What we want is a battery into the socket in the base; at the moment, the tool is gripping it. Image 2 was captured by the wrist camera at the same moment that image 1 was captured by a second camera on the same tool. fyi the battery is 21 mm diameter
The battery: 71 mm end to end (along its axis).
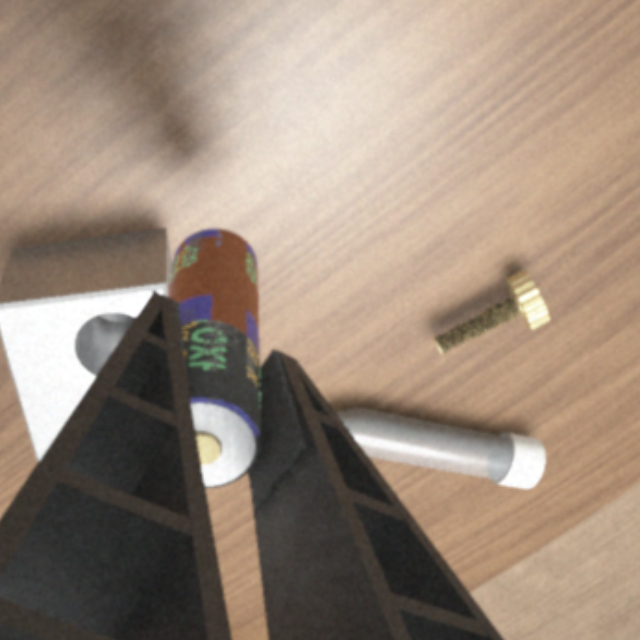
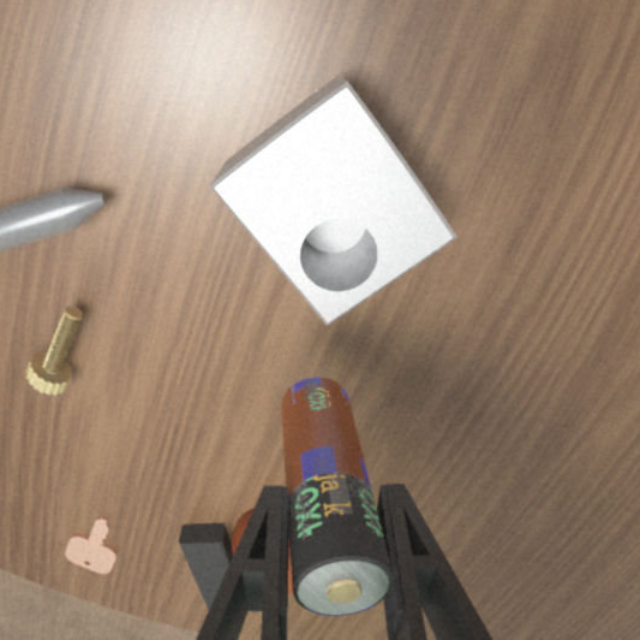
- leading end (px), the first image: [215, 266]
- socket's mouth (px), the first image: [114, 347]
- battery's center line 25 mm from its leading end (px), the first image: [211, 317]
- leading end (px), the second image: [315, 405]
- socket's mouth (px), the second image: [338, 255]
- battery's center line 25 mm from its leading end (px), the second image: [323, 457]
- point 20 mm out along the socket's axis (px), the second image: [343, 283]
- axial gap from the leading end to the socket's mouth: 16.2 mm
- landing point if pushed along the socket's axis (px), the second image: [314, 376]
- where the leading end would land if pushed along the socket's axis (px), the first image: [212, 238]

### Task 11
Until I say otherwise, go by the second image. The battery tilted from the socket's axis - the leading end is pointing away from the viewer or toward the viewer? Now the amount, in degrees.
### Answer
2° away

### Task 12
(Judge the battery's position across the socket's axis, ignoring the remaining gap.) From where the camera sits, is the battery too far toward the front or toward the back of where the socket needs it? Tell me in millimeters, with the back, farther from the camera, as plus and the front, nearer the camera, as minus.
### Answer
+41.7 mm

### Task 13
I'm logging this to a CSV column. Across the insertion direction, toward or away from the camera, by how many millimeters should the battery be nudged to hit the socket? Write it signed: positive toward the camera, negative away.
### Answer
41.7

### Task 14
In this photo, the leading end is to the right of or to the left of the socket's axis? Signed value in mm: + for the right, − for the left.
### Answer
-10.5

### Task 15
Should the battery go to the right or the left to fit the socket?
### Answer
It should go to the right.

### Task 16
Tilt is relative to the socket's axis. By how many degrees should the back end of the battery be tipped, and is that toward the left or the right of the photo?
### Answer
4°, toward the left.

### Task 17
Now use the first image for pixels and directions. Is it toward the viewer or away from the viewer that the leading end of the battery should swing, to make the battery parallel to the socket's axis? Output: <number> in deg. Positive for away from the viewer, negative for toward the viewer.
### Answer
0
